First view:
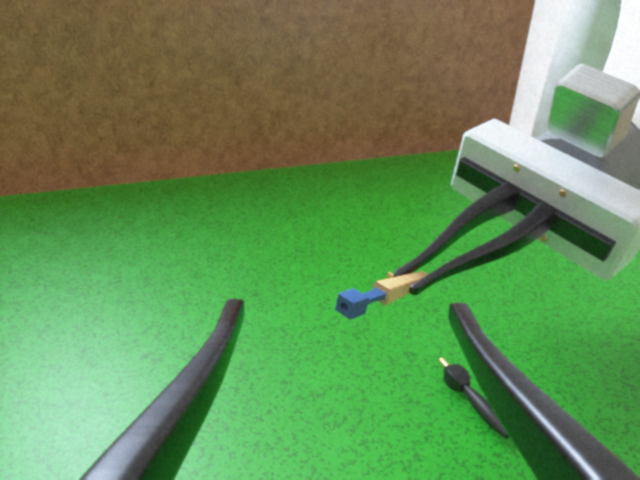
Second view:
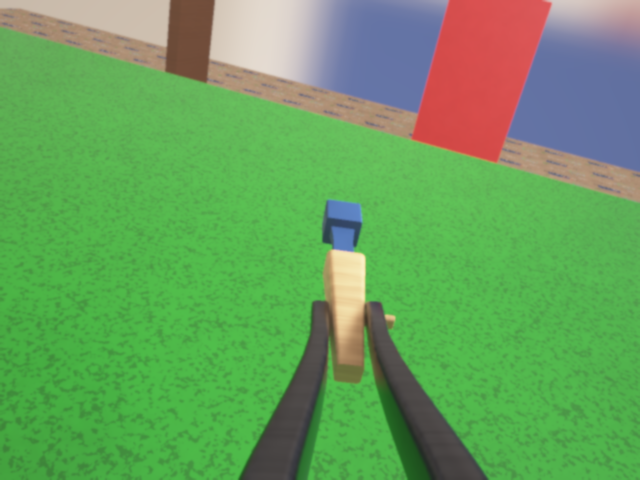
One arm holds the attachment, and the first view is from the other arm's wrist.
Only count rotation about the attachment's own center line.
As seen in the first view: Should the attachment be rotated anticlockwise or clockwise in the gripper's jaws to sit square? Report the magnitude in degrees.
clockwise, 8.5°

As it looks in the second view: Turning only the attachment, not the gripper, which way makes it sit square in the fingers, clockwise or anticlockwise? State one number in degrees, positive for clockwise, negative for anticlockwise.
-8.5

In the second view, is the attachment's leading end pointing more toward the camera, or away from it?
away
